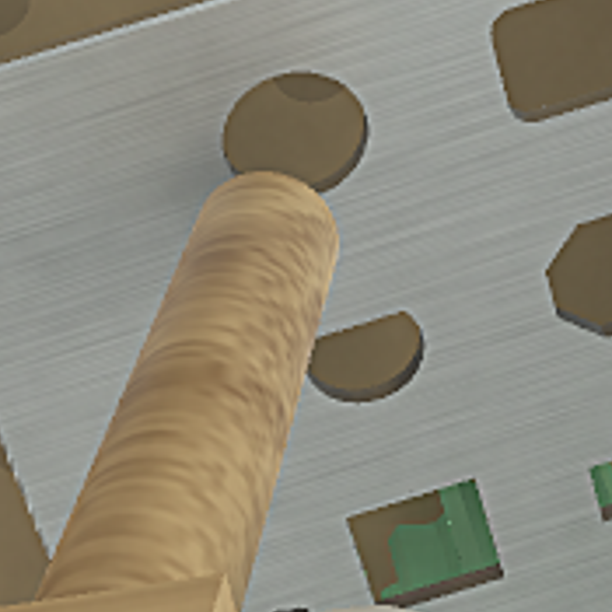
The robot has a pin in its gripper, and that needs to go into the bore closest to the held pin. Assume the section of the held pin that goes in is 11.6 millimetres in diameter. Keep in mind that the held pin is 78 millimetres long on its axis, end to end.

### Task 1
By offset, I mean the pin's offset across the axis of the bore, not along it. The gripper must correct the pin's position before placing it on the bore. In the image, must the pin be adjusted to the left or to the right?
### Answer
To the right
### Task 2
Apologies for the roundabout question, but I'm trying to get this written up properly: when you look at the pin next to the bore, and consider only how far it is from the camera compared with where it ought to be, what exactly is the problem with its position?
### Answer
It's too far from the camera
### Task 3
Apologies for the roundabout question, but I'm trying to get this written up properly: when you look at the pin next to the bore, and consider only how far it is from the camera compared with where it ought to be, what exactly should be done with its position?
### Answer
Move it closer to the camera
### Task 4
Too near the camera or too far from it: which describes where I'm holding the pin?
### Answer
Too far from it.
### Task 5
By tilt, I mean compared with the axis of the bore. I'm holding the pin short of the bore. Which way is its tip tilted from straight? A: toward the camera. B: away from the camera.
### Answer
B
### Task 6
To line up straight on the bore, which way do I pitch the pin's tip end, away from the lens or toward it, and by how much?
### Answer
Toward the lens, 11°
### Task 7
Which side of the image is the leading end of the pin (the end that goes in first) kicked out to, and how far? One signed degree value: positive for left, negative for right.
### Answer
-14°
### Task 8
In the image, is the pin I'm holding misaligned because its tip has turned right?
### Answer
Yes
